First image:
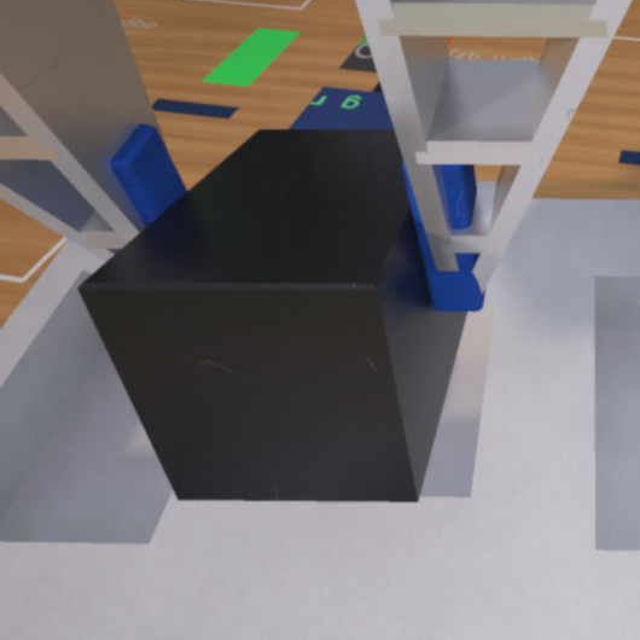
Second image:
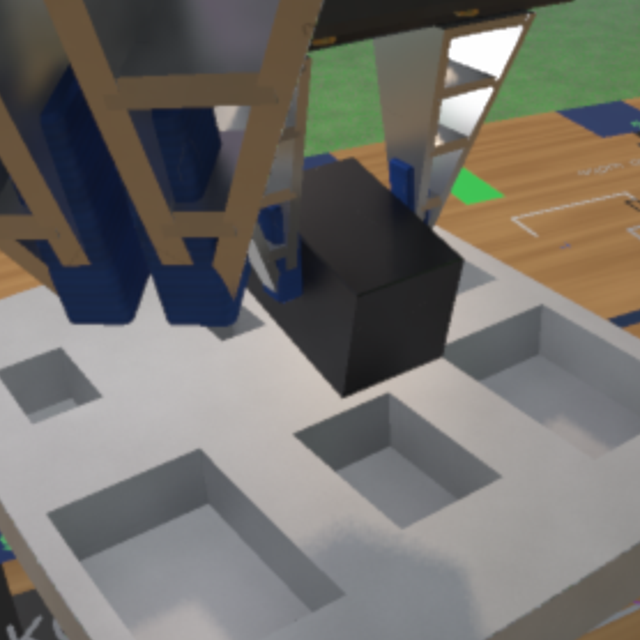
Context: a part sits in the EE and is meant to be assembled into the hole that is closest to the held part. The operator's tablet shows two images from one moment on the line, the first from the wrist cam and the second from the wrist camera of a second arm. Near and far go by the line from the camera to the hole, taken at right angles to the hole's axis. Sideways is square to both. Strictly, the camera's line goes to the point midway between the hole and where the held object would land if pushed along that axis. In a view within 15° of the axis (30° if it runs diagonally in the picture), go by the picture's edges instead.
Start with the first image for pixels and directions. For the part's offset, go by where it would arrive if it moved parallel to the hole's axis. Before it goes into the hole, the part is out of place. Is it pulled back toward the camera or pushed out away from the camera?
Pulled back

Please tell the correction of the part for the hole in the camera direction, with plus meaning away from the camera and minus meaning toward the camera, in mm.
+18.0 mm

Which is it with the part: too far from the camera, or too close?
Too close to the camera, 18.0 mm.

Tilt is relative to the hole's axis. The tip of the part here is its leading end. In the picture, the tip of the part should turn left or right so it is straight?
right

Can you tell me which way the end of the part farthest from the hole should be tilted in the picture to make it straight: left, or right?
Left

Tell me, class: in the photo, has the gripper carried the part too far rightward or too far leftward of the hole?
It has carried it too far leftward.

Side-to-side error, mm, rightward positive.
-8.0 mm

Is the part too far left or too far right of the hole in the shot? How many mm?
Left, 8.0 mm

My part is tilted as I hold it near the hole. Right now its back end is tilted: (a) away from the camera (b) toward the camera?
a
